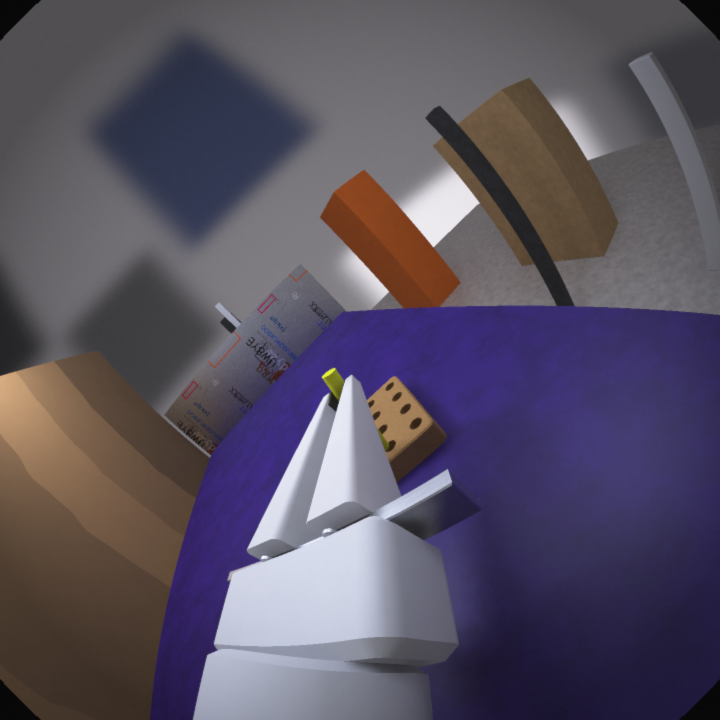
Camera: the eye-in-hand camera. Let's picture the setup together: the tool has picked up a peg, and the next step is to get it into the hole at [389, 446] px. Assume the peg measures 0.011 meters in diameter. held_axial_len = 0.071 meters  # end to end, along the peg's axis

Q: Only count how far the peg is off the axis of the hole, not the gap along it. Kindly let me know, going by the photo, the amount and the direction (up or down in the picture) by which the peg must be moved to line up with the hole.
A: Up, 4.6 mm
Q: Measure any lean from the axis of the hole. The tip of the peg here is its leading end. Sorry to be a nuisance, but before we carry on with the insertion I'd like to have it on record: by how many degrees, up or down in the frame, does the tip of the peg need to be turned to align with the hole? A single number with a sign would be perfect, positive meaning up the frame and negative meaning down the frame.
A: +11°
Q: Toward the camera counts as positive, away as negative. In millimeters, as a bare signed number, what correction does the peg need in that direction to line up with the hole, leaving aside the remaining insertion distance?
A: -9.7
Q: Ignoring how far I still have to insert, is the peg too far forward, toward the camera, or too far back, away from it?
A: It's too far forward.
